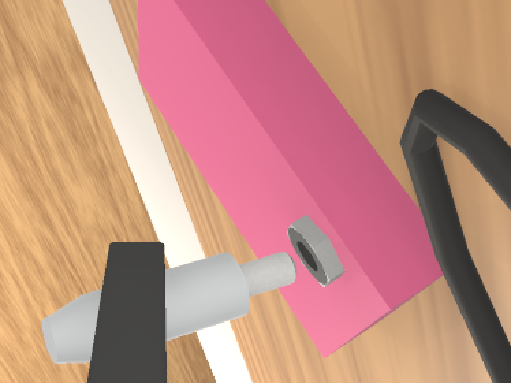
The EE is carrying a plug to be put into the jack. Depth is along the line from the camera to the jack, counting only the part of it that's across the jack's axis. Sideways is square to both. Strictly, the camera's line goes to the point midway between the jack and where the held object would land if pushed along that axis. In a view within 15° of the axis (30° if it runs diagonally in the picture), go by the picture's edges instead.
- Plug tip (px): (291, 266)
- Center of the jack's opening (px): (307, 256)
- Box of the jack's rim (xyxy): [297, 240, 317, 271]
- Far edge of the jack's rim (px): (304, 258)
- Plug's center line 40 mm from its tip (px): (69, 335)
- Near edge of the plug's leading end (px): (295, 264)
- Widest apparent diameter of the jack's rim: 36 px
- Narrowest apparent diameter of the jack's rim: 8 px
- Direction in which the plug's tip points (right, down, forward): [0.92, -0.20, 0.34]
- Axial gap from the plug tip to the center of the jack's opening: 3.3 mm
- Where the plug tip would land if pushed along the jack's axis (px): (307, 255)
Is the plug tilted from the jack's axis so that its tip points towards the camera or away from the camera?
Away
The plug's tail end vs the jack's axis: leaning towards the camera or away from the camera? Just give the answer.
Towards
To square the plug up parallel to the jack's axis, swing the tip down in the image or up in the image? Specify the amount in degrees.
Up, 14°
